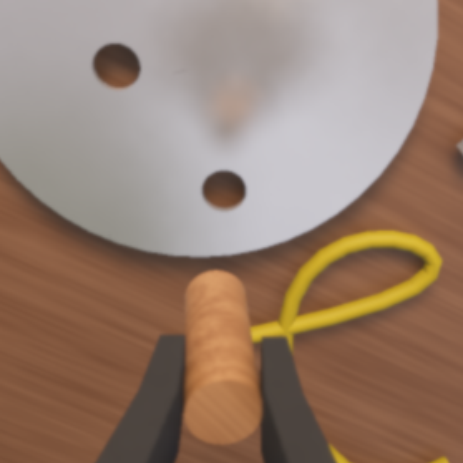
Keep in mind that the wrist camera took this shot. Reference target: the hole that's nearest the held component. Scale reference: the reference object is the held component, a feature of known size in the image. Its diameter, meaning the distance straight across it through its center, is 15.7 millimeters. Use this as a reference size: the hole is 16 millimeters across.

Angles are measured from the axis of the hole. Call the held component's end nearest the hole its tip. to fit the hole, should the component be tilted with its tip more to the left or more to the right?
right

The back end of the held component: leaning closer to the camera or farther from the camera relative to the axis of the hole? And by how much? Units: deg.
closer, 1°

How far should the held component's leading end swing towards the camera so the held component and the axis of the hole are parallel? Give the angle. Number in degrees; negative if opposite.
1
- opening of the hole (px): (224, 190)
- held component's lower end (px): (215, 297)
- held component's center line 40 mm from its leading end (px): (222, 400)
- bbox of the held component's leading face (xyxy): [185, 270, 245, 323]
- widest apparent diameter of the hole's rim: 45 px
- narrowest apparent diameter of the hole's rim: 41 px
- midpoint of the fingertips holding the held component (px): (223, 365)
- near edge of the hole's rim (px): (225, 169)
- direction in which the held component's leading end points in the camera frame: [-0.11, -0.33, 0.94]
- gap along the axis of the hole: 69 mm
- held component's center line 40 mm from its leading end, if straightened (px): (207, 402)
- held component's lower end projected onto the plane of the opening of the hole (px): (223, 193)
